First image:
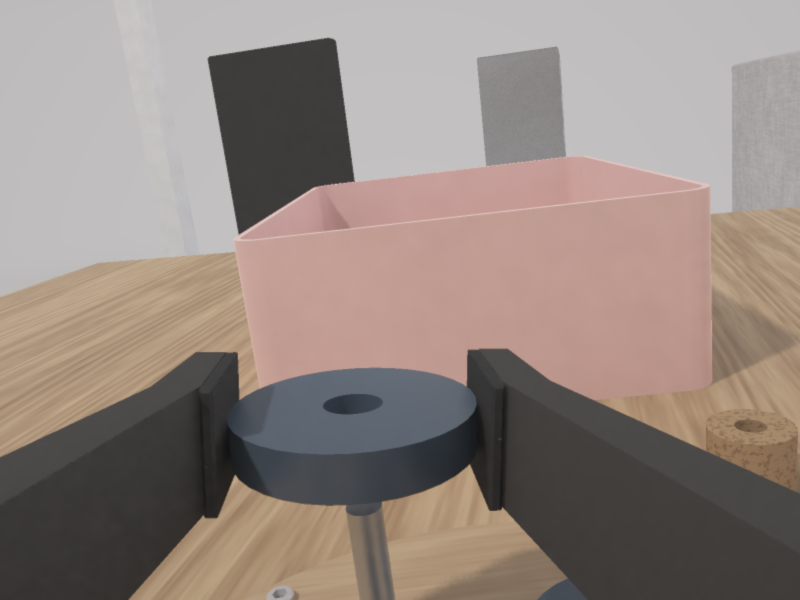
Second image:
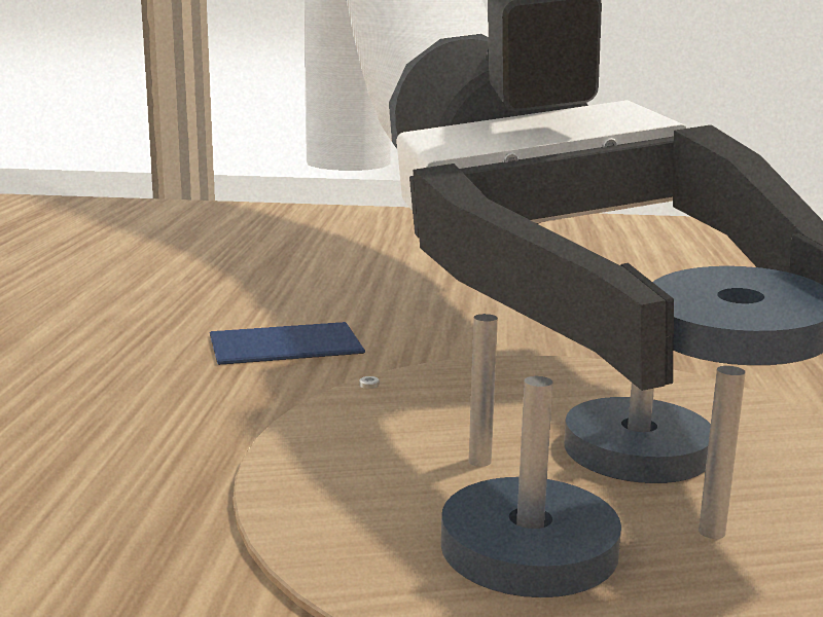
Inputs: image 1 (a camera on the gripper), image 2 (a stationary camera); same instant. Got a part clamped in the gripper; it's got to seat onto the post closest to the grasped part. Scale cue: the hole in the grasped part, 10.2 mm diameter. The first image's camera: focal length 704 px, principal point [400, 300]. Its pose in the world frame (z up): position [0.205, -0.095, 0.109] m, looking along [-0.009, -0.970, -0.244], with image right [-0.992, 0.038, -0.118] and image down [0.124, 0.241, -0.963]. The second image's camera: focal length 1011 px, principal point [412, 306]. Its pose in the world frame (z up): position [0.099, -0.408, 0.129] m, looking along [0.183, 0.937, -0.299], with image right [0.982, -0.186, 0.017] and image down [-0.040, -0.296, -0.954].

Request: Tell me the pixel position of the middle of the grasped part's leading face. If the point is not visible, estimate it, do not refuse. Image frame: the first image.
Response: [355, 447]
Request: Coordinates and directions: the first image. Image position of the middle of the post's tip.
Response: [363, 506]
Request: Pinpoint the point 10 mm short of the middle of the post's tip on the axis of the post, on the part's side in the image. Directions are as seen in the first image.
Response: [356, 454]
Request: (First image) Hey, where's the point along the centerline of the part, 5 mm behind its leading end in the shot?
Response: [354, 420]
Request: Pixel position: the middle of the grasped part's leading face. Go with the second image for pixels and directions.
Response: [738, 328]
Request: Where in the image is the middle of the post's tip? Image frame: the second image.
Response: [731, 370]
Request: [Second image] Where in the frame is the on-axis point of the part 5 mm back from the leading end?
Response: [739, 308]
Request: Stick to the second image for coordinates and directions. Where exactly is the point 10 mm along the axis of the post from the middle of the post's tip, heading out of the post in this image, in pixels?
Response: [735, 329]
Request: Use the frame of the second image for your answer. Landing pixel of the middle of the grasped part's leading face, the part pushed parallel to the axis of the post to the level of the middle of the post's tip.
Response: [733, 372]
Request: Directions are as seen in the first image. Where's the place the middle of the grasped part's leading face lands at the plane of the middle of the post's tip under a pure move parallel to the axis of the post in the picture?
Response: [363, 503]
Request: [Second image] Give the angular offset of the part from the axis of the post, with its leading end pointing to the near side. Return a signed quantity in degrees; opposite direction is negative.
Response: -5
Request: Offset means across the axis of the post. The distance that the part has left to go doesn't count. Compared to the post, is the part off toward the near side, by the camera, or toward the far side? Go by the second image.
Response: Toward the near side, 0.8 mm.
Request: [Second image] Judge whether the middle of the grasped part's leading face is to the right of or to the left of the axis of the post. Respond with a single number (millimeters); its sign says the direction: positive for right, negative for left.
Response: 0.5
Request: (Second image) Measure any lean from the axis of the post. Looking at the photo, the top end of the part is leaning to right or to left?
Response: left
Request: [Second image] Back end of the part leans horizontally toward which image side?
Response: Left
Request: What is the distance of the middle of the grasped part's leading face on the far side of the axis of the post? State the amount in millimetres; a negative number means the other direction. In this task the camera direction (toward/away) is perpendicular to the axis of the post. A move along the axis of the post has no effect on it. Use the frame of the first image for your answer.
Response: 1.0
